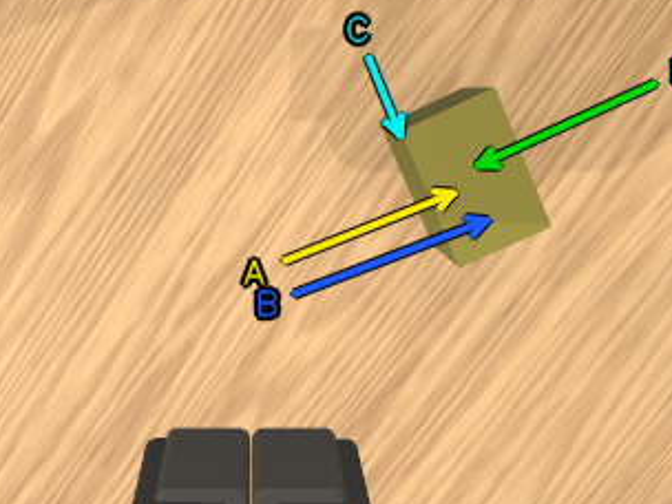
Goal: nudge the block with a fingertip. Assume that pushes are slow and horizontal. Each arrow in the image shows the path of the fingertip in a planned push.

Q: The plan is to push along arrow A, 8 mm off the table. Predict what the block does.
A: It slides, and turns counterclockwise by about 55° (seen from above).
